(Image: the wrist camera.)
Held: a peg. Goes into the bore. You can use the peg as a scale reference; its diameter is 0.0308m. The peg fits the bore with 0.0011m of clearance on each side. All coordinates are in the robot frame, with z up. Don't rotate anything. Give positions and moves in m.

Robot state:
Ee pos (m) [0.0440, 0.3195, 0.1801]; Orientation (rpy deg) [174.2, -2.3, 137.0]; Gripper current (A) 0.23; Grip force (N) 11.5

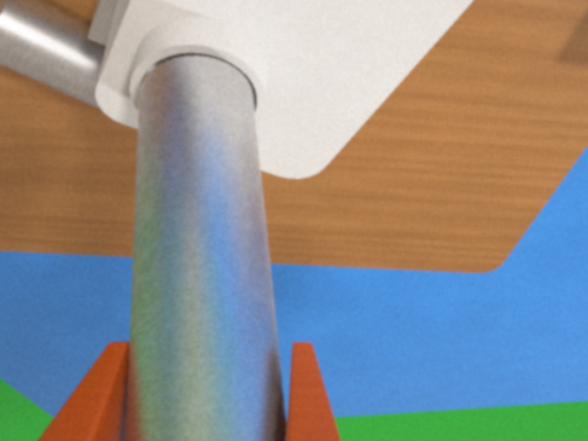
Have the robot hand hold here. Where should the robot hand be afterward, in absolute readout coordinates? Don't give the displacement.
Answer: [0.0440, 0.3195, 0.1801]
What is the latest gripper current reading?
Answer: 0.23 A
